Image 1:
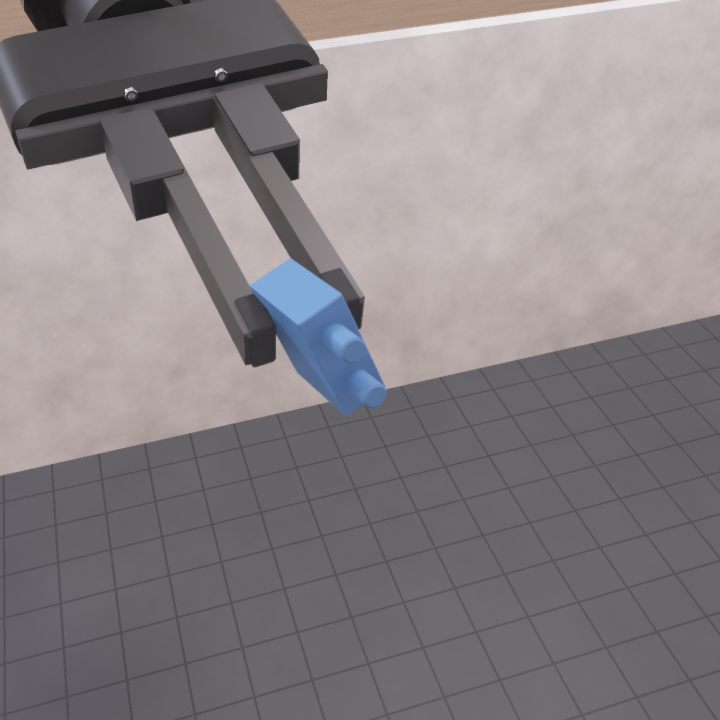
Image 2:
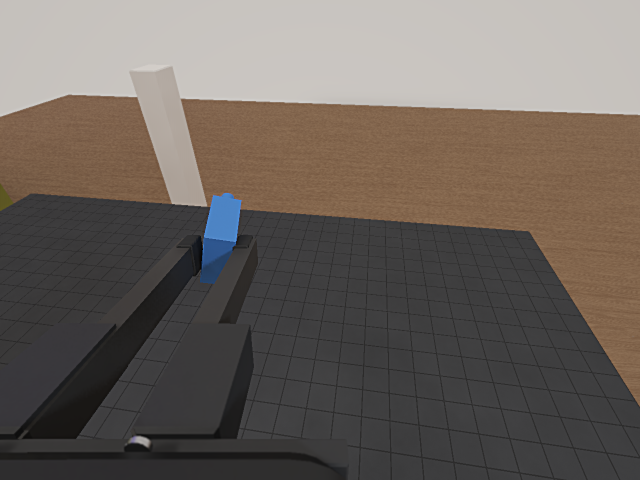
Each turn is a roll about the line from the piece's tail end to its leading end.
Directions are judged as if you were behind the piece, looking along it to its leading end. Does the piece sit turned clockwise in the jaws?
Yes
